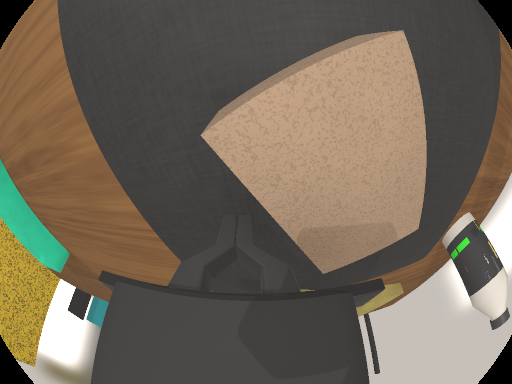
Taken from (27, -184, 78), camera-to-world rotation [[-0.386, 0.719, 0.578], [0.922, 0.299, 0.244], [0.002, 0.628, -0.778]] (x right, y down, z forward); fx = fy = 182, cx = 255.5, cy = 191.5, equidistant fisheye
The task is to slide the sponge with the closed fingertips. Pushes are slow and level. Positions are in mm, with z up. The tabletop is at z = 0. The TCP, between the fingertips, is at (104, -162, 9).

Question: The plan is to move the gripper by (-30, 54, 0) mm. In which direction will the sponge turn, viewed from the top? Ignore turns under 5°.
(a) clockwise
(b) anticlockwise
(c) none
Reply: b

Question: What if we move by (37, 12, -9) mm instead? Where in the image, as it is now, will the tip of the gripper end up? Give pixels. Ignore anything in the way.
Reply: (238, 248)

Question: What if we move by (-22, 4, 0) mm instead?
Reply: (260, 199)

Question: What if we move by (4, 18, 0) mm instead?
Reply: (264, 235)
